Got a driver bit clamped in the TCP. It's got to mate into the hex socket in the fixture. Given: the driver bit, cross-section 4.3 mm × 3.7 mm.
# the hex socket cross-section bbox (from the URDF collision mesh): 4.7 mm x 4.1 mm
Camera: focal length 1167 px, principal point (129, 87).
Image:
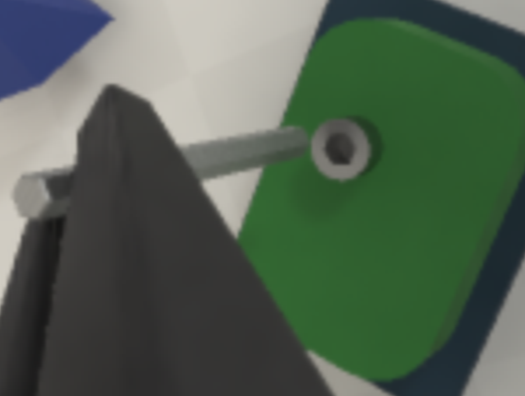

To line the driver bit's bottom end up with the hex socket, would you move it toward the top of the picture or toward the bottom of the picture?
Down
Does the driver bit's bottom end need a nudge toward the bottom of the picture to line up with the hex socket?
Yes
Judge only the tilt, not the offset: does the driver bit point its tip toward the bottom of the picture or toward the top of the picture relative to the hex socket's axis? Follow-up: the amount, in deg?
0.0°
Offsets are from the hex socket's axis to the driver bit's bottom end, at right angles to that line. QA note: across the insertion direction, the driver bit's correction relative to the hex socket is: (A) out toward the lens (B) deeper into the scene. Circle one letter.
A
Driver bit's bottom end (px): (295, 141)
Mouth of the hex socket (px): (339, 149)
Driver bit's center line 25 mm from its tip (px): (203, 161)
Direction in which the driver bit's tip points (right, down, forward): [0.52, -0.04, 0.85]
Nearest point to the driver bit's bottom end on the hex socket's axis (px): (319, 153)
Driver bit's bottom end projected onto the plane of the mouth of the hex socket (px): (316, 137)
